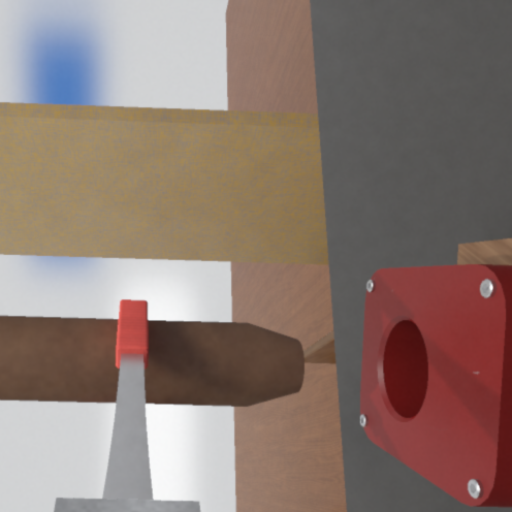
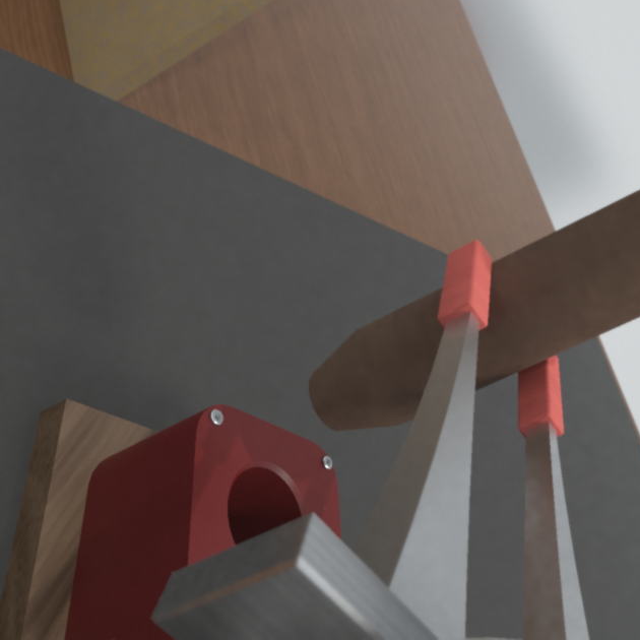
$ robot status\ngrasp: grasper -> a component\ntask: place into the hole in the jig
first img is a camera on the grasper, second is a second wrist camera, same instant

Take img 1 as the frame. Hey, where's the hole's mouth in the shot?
(400, 368)
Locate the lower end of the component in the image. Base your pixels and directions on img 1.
(296, 365)
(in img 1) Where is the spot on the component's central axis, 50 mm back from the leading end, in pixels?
(144, 361)
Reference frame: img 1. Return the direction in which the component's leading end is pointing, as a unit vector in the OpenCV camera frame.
[1.00, 0.03, 0.02]
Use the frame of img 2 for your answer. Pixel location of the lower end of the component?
(330, 399)
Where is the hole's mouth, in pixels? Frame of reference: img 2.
(271, 518)
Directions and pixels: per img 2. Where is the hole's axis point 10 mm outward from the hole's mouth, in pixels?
(302, 504)
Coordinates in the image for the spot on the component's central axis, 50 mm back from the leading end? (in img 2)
(491, 323)
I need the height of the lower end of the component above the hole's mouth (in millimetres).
23.2 mm
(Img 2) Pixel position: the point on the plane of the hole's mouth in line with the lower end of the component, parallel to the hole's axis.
(261, 432)
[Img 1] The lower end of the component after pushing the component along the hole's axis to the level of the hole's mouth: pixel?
(366, 367)
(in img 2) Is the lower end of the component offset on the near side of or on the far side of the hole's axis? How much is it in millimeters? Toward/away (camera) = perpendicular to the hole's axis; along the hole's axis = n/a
Far side, 9.0 mm
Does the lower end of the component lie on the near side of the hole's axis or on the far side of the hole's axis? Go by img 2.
Far side
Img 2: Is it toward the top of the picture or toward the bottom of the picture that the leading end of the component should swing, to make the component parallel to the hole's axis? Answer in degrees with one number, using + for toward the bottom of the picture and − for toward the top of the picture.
0
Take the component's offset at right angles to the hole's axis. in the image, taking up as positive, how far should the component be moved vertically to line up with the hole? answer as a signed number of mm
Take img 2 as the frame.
-21.7 mm
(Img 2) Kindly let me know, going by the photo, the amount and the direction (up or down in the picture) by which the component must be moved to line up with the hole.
Down, 21.7 mm
